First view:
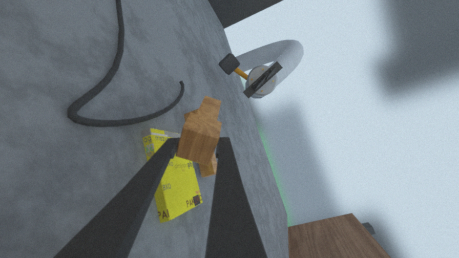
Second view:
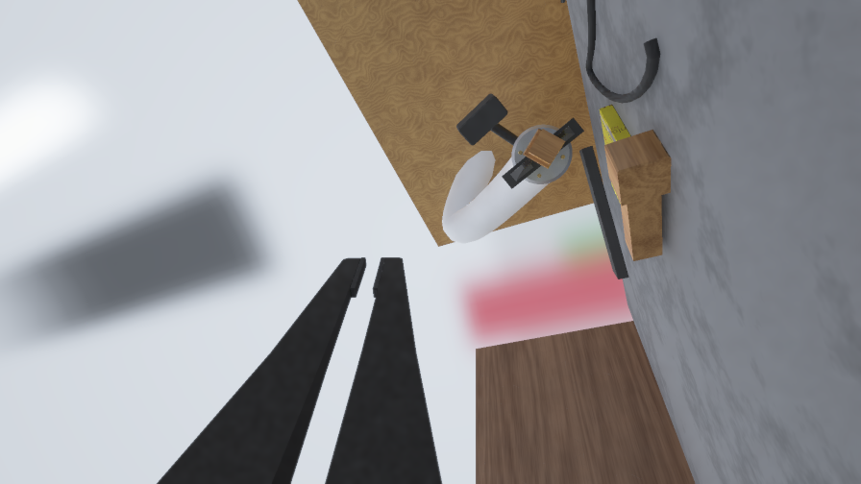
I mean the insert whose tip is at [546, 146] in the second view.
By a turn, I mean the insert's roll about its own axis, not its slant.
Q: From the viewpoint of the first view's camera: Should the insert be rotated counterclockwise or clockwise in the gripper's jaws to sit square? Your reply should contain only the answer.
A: Counterclockwise
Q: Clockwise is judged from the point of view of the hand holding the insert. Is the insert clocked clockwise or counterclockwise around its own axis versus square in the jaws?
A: Clockwise
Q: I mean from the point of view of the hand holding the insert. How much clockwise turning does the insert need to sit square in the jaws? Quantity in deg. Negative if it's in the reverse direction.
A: -20
